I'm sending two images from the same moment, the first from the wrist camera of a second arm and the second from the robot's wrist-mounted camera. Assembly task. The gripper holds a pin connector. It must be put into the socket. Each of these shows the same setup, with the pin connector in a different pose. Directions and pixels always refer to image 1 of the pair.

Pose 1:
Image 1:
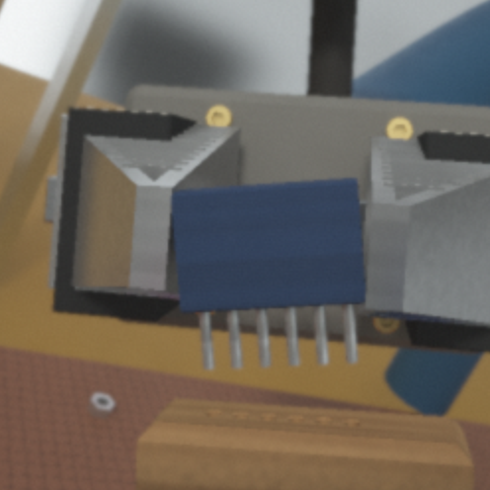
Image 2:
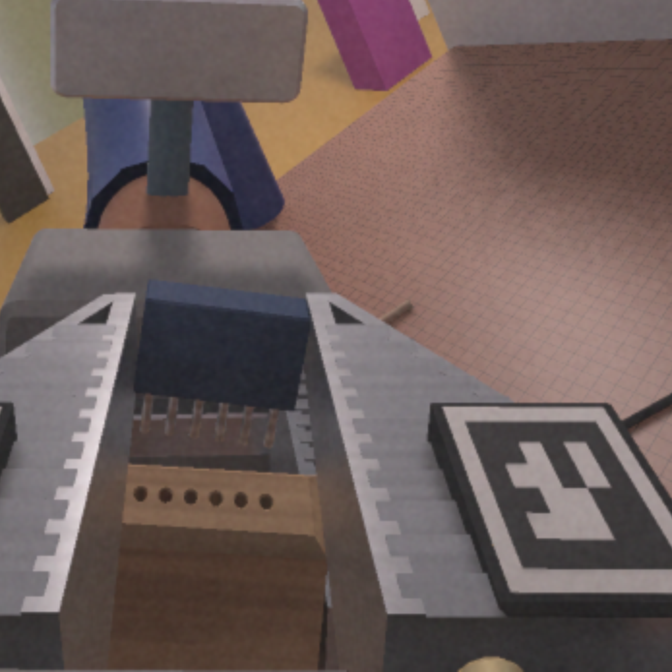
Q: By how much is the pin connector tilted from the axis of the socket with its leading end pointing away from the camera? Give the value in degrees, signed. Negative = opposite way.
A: +3

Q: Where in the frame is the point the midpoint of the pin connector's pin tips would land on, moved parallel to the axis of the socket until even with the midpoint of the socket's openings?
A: (278, 426)

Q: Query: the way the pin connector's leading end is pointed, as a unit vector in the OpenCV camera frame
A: [0.08, 1.00, 0.05]

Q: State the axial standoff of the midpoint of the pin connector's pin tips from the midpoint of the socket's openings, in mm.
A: 7.5

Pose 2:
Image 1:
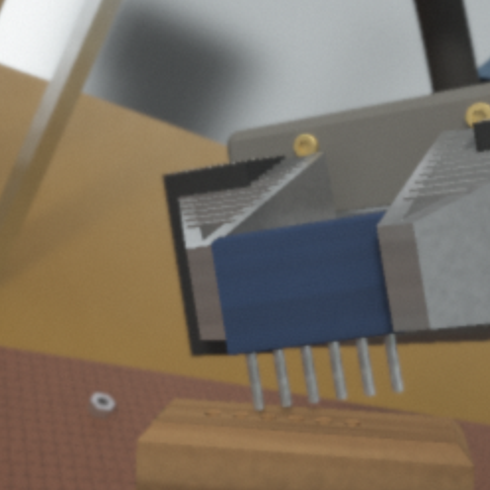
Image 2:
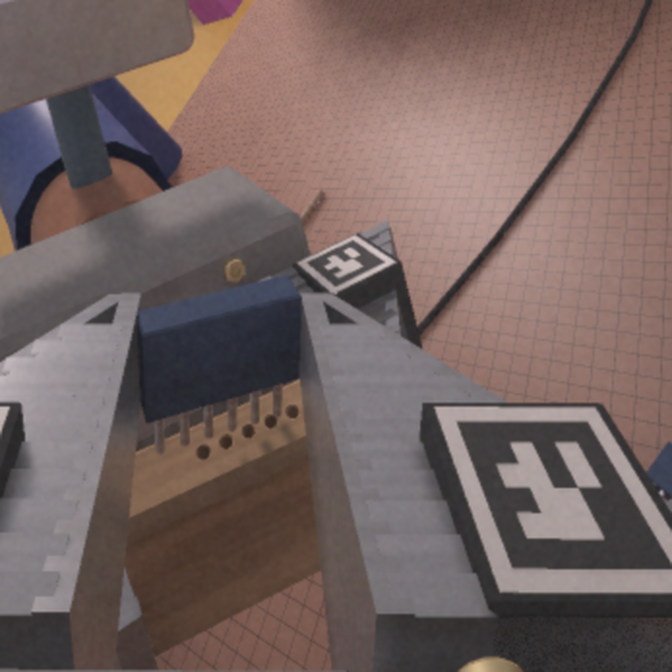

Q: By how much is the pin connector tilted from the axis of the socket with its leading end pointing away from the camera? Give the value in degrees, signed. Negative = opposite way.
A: -1

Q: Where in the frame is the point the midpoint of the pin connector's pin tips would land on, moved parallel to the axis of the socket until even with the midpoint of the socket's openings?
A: (327, 420)

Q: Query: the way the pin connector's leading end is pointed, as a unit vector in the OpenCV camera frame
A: [0.16, 0.99, -0.01]

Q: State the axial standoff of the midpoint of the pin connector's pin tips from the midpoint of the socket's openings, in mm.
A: 2.7
